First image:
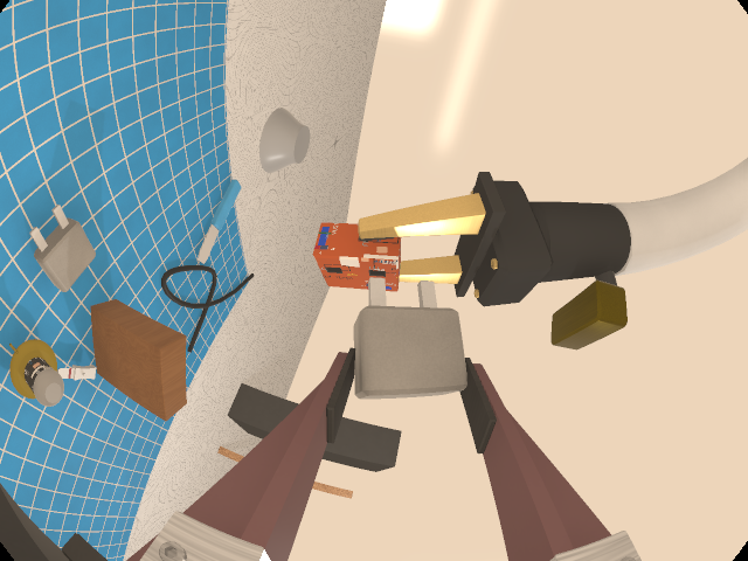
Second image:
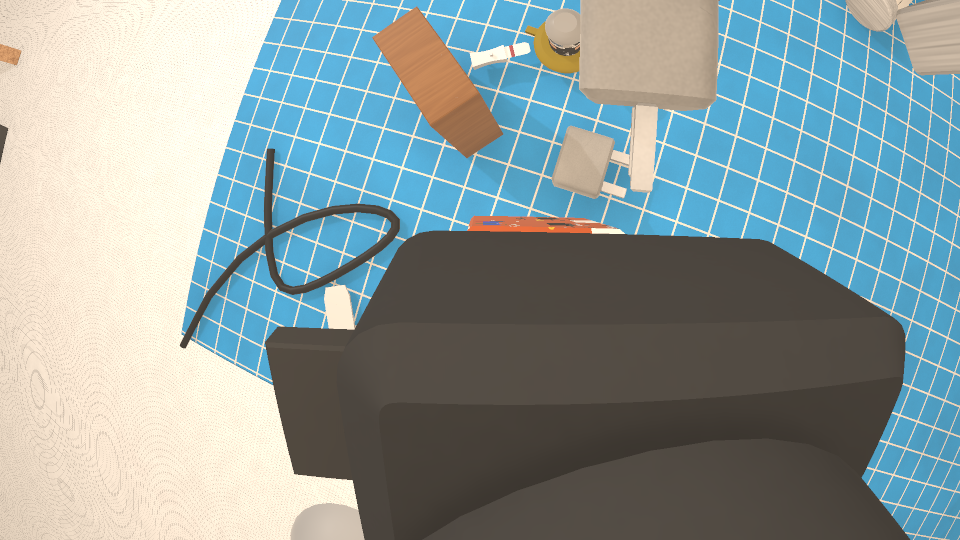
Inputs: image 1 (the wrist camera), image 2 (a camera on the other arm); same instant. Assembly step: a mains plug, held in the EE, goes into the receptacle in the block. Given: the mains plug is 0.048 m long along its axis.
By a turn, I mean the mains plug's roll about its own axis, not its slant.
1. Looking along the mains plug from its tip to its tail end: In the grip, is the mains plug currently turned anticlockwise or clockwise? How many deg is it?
anticlockwise, 13°

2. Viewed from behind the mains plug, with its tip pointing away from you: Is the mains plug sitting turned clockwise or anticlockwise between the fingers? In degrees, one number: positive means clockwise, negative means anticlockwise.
13
